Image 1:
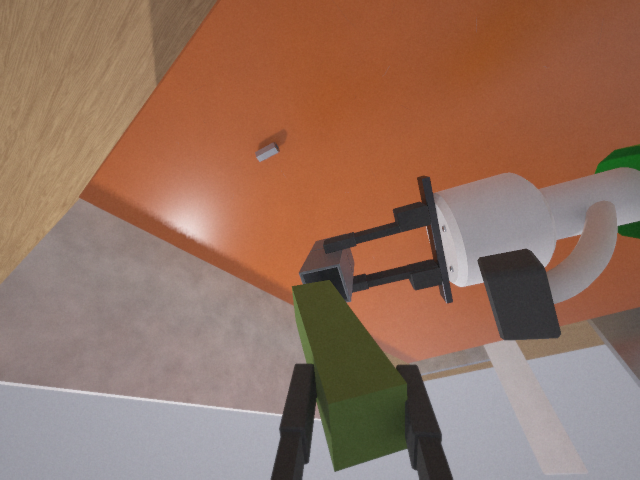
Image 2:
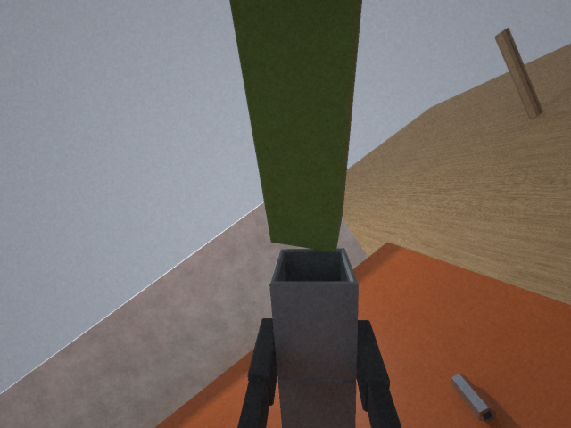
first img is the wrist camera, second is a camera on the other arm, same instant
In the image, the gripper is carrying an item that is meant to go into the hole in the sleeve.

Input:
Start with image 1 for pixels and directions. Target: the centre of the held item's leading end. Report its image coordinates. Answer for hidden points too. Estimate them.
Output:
[312, 300]

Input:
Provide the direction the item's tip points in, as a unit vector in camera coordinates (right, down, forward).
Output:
[-0.22, -0.19, 0.96]

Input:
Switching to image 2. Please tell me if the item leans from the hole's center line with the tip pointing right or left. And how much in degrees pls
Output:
Left, 1°

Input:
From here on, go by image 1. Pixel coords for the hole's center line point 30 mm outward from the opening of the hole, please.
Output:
[318, 309]

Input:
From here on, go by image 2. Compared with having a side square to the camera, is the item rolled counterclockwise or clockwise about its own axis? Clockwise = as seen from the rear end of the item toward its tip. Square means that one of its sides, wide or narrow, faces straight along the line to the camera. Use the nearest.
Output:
Clockwise

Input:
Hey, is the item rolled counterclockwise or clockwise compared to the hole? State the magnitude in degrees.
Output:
Clockwise, 13°

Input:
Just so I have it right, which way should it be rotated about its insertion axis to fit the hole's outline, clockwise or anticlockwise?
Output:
Anticlockwise

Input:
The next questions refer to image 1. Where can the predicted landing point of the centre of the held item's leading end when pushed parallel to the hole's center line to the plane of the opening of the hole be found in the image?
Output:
[316, 290]

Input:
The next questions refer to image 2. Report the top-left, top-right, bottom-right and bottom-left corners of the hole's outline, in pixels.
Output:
[284, 250], [340, 249], [350, 280], [276, 280]

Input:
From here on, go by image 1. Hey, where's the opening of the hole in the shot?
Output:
[324, 287]

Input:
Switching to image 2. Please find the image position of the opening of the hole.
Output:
[312, 263]

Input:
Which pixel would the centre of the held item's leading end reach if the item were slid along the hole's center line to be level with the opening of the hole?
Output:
[310, 255]

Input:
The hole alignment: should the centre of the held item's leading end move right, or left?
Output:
Right

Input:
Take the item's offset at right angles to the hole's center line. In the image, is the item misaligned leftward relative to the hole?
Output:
Yes

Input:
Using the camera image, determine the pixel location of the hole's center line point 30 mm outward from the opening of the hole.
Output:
[310, 197]

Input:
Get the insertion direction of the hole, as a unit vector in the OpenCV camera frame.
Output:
[0.06, 0.97, 0.25]

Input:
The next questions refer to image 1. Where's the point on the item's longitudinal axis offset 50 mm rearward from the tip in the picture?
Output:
[330, 339]

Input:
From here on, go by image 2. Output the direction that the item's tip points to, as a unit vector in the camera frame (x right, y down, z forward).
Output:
[0.08, 0.79, 0.61]

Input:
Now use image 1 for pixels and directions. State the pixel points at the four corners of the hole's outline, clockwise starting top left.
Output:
[302, 275], [337, 267], [347, 299], [313, 306]

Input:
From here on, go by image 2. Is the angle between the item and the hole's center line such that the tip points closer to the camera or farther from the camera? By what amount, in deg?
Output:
Farther, 23°

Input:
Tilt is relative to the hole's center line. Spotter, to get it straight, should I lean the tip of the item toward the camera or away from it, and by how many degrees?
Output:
Toward the camera, 23°

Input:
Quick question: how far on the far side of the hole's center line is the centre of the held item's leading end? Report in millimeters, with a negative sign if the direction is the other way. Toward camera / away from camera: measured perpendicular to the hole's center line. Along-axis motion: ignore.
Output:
7.5

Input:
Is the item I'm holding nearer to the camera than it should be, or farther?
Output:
It's farther than it should be.

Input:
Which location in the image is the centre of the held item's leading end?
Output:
[309, 225]

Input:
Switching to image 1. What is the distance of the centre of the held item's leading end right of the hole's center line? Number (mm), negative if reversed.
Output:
-5.8

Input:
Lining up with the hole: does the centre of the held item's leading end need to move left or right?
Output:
Right
